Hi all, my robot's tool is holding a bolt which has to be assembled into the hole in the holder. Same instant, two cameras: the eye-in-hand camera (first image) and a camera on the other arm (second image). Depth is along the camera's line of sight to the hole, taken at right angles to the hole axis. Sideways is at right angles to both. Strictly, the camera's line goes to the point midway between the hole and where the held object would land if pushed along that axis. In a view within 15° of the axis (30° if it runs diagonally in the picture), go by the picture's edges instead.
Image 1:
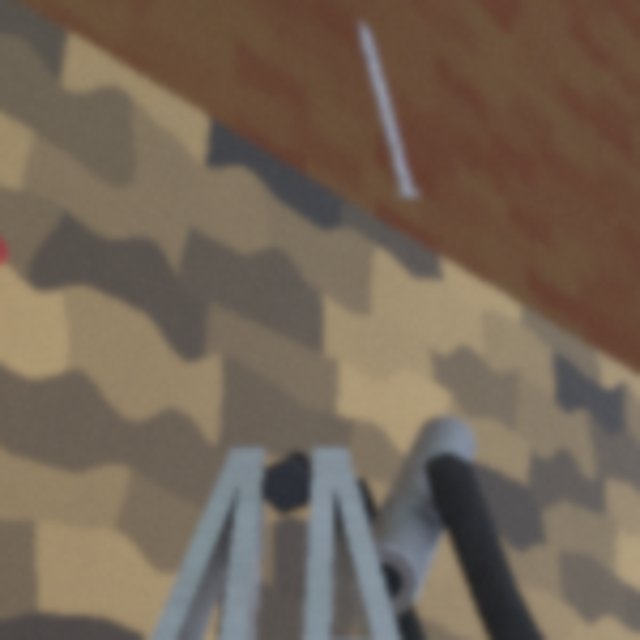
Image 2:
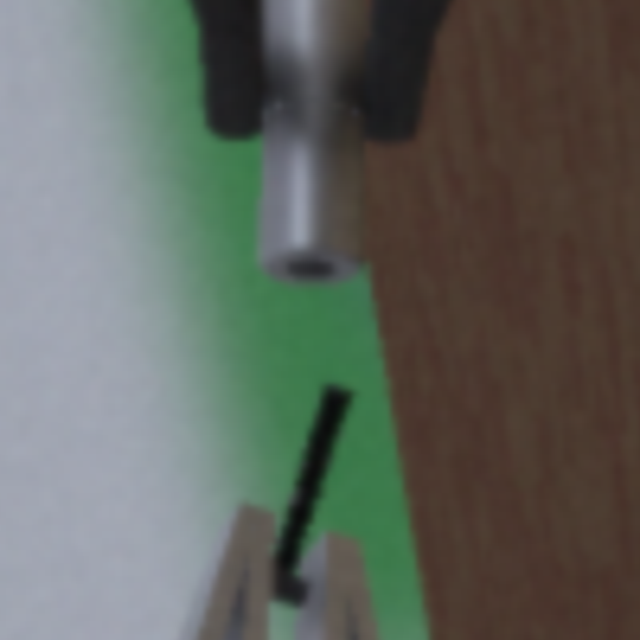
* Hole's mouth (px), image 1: (384, 580)
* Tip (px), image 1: (297, 464)
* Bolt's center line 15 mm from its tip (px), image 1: (289, 482)
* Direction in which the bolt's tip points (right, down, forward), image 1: [-0.01, 0.14, 0.99]
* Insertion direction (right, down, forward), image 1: [0.20, -0.13, 0.97]
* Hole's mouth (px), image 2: (311, 269)
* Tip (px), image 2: (339, 387)
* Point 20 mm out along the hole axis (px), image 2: (307, 521)
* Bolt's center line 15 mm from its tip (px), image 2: (286, 557)
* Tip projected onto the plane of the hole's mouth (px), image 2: (339, 337)
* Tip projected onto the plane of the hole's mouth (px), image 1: (307, 449)
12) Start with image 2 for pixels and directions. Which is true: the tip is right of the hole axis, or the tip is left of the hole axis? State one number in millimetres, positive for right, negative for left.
2
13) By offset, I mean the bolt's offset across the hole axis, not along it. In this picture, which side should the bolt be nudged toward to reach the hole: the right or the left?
It should be nudged toward the left.
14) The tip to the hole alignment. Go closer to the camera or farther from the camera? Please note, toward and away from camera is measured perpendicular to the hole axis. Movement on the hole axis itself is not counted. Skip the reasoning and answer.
Closer
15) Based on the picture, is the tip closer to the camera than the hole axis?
No
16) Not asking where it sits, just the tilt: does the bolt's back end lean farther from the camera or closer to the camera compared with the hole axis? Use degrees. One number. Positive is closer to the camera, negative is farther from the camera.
-10.3
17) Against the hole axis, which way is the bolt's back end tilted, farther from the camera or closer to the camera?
Farther
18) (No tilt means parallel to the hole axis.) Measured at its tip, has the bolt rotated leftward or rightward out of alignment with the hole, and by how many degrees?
Rightward, 16.5°
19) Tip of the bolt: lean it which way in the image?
Left
